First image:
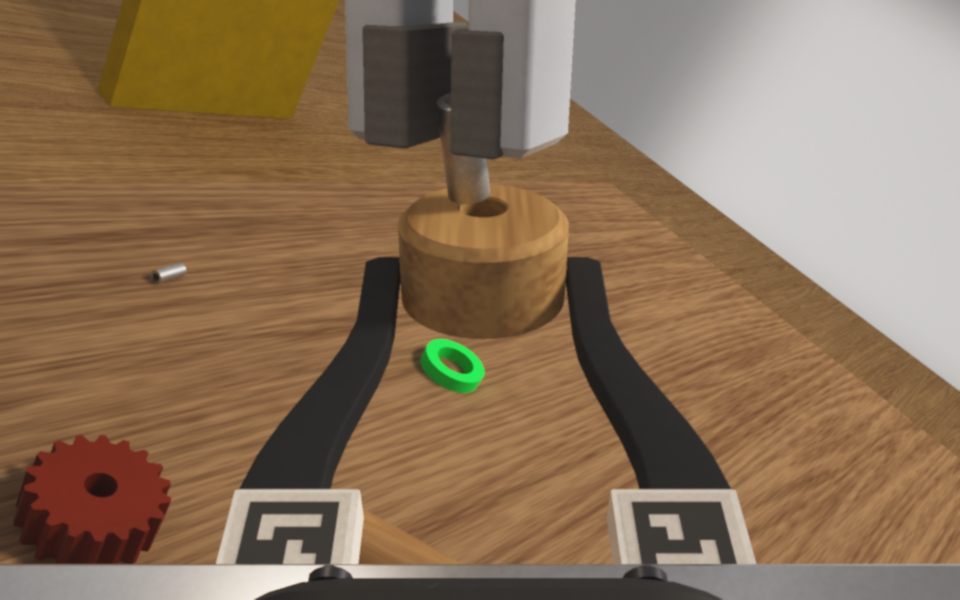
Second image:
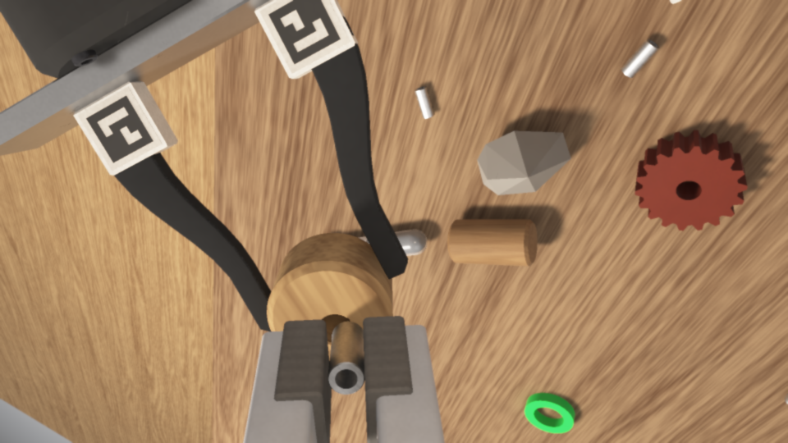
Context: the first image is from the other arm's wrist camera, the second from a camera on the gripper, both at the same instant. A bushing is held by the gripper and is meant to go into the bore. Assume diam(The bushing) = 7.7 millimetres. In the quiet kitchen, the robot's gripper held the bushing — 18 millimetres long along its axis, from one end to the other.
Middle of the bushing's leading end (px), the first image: x=469, y=193
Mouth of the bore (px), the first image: x=483, y=206
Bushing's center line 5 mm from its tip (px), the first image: x=466, y=169
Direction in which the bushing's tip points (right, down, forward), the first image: [0.10, 0.81, 0.58]
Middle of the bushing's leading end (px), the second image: x=348, y=335
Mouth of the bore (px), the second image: x=335, y=329
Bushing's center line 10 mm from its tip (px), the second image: x=347, y=358
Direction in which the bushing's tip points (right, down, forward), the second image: [-0.05, -0.28, 0.96]
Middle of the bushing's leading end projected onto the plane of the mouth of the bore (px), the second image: x=348, y=331
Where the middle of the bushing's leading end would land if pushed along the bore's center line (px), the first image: x=469, y=202
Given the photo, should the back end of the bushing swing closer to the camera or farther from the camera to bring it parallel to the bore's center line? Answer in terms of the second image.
Farther
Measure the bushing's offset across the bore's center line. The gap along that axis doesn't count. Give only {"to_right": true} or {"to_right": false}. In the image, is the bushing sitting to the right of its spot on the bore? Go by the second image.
{"to_right": true}
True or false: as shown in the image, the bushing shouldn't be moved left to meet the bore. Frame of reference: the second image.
False
